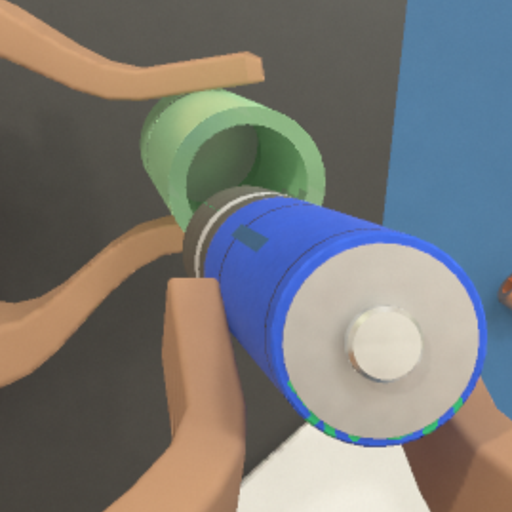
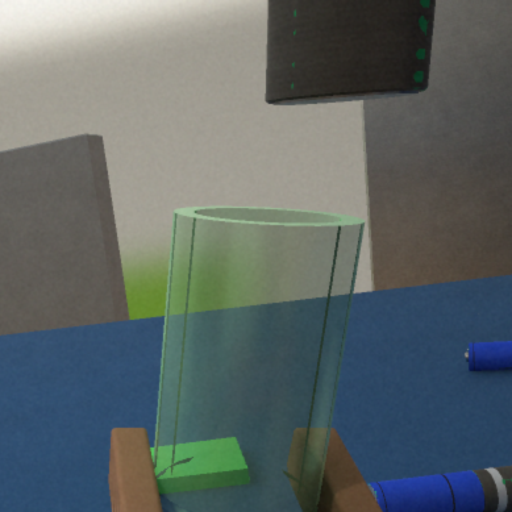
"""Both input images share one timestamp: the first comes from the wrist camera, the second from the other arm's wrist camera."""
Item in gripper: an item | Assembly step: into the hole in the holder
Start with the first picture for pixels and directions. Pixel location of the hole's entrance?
[246, 185]
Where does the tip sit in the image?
[245, 249]
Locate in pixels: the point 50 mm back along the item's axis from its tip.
[381, 341]
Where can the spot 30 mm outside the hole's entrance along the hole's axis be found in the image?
[303, 233]
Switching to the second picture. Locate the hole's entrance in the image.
[266, 215]
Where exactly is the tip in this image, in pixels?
[343, 99]
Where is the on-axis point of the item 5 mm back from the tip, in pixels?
[346, 41]
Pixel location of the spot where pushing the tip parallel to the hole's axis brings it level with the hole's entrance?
[325, 219]
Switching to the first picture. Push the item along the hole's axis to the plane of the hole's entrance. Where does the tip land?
[229, 230]
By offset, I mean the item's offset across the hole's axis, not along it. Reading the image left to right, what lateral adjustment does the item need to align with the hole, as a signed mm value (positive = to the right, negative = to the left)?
+2.0 mm
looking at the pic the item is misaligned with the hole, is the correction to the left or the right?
to the right
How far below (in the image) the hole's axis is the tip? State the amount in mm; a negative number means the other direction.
+5.6
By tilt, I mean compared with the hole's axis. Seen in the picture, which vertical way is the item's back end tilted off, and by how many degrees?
Up, 5°
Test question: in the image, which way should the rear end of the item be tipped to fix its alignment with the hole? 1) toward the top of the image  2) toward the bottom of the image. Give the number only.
2
